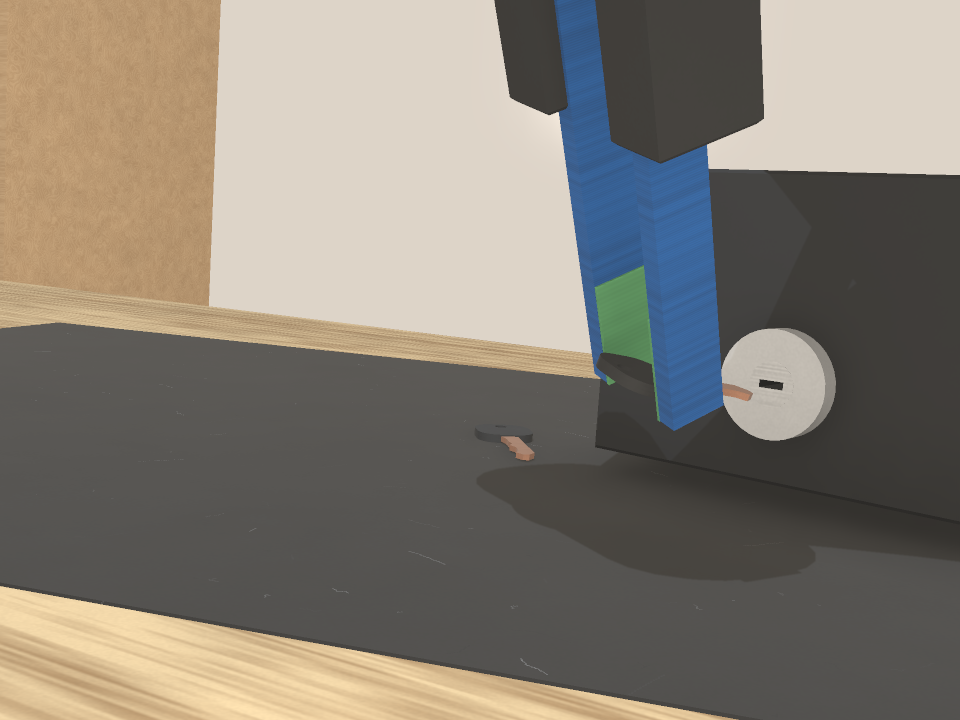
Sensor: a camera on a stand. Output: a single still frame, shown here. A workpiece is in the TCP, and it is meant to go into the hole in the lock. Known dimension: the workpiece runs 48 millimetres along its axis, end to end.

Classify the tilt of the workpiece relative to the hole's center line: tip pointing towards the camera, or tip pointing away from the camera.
towards

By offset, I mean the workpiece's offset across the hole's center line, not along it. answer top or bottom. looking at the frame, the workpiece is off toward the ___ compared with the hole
bottom

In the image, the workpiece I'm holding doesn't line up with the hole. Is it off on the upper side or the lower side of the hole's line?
lower

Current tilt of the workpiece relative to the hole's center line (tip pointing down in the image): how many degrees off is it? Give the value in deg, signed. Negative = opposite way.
13

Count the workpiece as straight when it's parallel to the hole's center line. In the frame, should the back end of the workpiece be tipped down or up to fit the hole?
down

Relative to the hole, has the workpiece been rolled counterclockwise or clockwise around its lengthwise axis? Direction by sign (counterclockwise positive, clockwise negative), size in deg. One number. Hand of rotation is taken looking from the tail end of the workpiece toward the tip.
-17

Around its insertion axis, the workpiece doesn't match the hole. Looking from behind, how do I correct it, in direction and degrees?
Counter-clockwise by 17°

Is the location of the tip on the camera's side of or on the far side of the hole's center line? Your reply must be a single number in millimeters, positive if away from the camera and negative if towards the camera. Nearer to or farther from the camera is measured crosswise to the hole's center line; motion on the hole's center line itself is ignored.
-0.4

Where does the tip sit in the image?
(749, 394)

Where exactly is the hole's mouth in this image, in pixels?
(771, 384)

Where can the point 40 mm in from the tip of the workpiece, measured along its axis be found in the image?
(635, 375)

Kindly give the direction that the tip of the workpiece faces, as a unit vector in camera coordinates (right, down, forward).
[0.80, 0.13, 0.58]

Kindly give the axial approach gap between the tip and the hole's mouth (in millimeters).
14.3 mm

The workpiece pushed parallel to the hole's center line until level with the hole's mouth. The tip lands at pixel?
(773, 390)

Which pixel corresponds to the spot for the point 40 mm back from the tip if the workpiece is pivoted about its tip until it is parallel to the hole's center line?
(670, 407)

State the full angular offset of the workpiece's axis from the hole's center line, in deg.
18°
